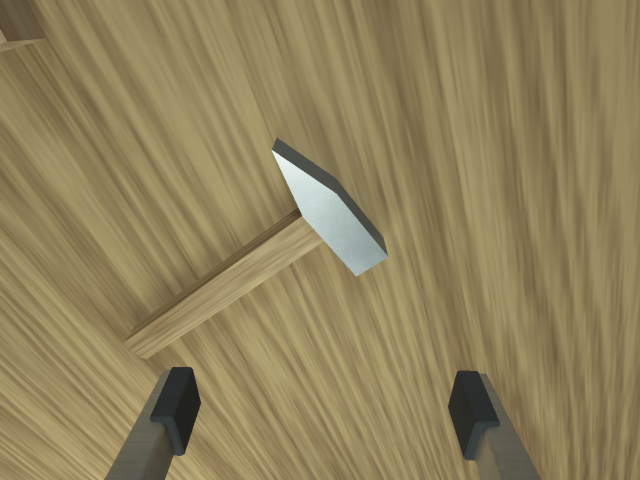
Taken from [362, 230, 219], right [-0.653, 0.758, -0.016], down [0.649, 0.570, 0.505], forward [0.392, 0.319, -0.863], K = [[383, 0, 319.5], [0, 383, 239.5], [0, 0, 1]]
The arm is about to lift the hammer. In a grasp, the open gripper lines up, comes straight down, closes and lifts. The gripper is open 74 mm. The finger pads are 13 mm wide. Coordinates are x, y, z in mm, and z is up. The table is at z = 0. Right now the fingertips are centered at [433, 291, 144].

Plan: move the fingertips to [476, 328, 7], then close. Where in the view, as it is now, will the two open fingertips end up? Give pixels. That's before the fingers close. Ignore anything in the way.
[270, 273] and [380, 274]

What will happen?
A finger hits the hammer on the way in.

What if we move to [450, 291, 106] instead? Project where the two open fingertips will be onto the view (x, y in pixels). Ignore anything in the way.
[203, 326] and [390, 328]

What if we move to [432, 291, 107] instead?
[228, 301] and [425, 303]
